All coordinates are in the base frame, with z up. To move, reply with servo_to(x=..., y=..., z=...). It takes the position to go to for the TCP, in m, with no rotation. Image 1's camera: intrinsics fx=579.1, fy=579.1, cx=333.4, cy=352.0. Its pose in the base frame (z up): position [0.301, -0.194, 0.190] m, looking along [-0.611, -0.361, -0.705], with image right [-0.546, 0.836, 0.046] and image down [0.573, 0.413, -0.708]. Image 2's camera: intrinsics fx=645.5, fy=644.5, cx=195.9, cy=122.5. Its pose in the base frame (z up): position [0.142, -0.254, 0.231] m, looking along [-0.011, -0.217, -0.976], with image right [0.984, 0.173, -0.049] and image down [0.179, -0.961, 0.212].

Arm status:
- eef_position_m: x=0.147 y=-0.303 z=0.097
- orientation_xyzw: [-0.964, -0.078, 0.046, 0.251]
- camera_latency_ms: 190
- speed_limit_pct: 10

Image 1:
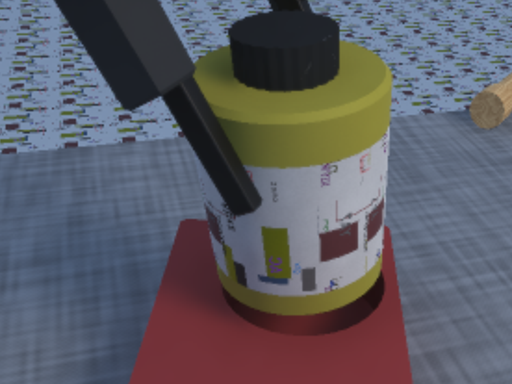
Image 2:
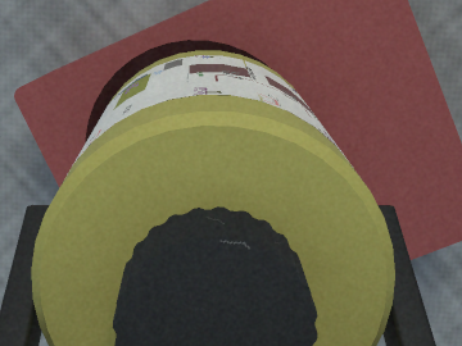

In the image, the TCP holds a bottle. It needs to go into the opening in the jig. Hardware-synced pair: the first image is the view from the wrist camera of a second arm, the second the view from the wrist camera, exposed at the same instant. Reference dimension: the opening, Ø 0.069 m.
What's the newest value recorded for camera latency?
190 ms

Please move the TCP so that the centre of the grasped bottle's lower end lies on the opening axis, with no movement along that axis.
servo_to(x=0.143, y=-0.304, z=0.097)
